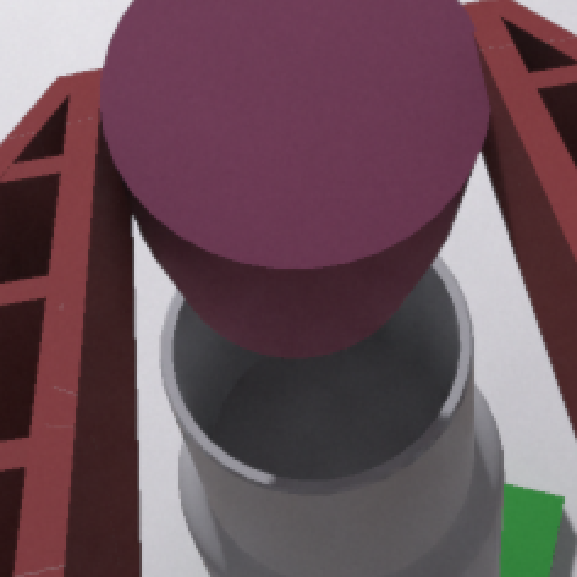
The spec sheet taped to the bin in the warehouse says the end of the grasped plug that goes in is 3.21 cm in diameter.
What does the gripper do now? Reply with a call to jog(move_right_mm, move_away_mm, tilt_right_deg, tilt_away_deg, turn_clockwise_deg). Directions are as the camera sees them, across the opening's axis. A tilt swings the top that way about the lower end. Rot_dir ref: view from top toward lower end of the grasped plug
jog(0.0, -4.6, -4, 5, 0)
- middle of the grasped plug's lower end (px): [294, 239]
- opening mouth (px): [314, 342]
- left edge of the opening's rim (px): [173, 369]
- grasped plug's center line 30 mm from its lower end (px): [294, 108]
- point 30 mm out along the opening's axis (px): [290, 218]
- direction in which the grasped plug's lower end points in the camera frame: [0.05, 0.40, 0.91]
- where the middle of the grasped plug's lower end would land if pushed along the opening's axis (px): [307, 306]
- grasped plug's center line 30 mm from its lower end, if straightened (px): [264, 87]
